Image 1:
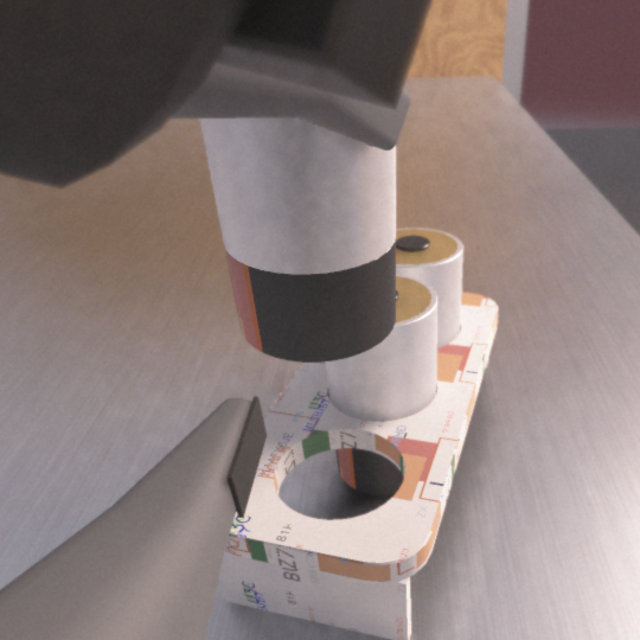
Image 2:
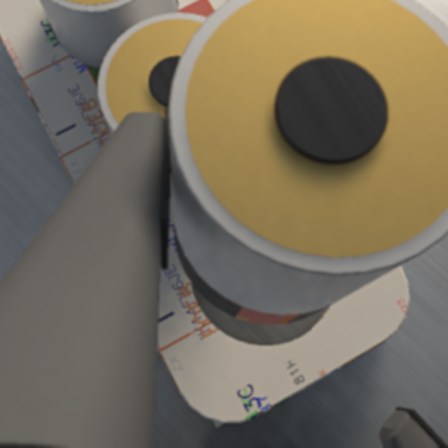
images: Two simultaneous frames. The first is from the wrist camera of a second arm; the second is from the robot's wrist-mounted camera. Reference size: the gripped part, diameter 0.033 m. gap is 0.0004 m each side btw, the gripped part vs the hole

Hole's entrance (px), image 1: [340, 470]
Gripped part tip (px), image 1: [319, 319]
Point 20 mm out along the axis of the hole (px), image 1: [332, 408]
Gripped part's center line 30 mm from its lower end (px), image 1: [305, 178]
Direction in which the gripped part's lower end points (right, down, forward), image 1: [-0.01, 0.77, 0.63]
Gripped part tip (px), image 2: [267, 228]
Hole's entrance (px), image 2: [263, 268]
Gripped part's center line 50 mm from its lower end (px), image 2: [312, 143]
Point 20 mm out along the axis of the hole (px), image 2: [267, 253]
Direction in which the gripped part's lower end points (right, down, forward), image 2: [0.01, 0.33, 0.94]
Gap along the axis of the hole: 4.4 cm
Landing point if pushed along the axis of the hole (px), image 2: [257, 267]
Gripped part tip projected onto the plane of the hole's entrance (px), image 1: [337, 467]
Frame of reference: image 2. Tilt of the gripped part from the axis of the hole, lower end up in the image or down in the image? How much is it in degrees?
Up, 0.8°
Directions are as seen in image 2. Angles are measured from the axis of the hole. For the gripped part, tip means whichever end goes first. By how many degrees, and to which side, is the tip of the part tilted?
3.0° to the left
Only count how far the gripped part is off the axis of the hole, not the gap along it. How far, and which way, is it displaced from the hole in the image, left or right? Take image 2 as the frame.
1 mm left
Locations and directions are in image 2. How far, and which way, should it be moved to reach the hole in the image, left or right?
1 mm right
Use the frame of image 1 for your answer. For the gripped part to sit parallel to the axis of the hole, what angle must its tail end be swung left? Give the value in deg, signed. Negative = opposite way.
+1.2
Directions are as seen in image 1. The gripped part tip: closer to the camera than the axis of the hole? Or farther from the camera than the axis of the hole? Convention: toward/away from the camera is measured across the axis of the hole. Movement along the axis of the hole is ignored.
Farther
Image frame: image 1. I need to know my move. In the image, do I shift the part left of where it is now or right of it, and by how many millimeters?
Right of it, 1 mm
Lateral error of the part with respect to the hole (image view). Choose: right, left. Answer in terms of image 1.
Left
